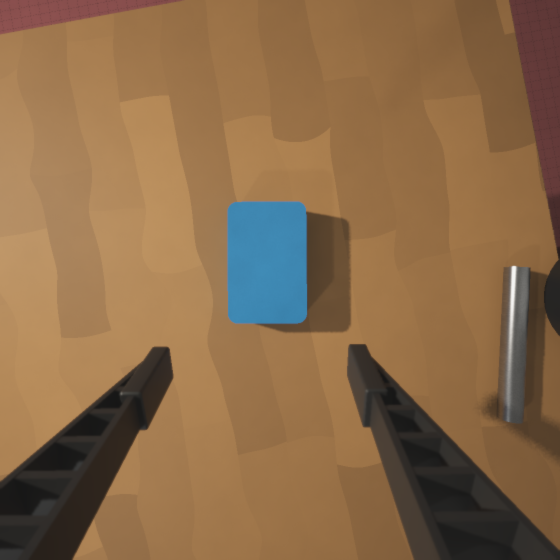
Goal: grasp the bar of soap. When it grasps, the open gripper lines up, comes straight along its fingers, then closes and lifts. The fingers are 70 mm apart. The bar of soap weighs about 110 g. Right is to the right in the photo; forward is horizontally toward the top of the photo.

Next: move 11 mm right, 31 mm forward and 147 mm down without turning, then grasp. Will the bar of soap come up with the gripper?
No
